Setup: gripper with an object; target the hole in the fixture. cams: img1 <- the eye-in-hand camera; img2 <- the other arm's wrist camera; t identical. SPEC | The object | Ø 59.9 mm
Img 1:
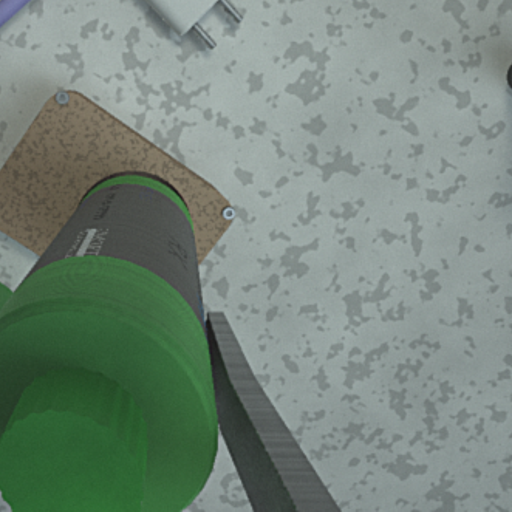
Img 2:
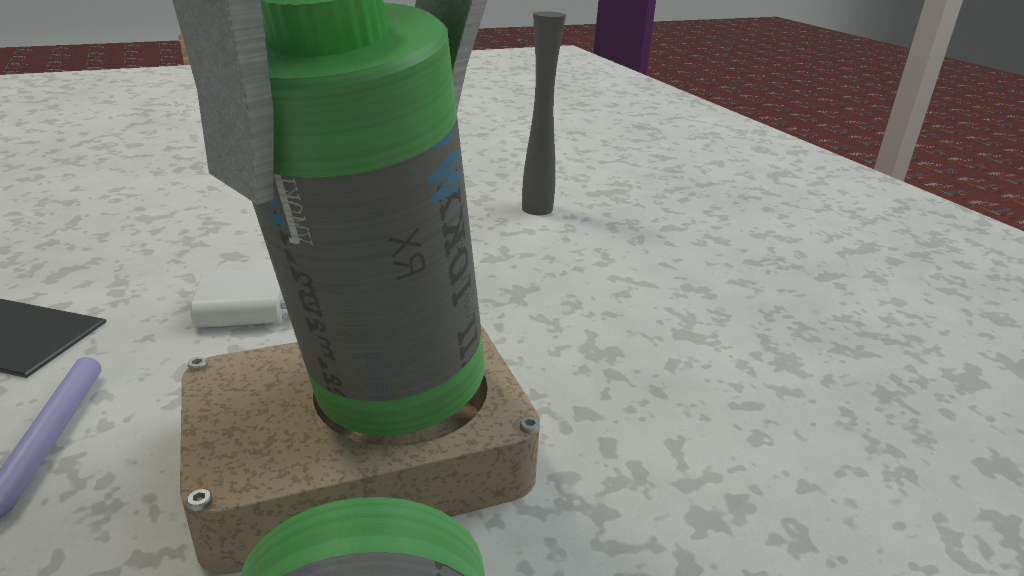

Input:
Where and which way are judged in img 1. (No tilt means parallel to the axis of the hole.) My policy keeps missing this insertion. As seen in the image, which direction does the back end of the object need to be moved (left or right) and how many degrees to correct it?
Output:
Right, 10 degrees
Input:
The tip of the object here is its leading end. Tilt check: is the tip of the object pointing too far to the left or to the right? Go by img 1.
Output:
right
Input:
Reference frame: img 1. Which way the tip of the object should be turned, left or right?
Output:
It should be turned to the left.
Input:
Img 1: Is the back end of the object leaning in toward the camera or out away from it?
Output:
toward
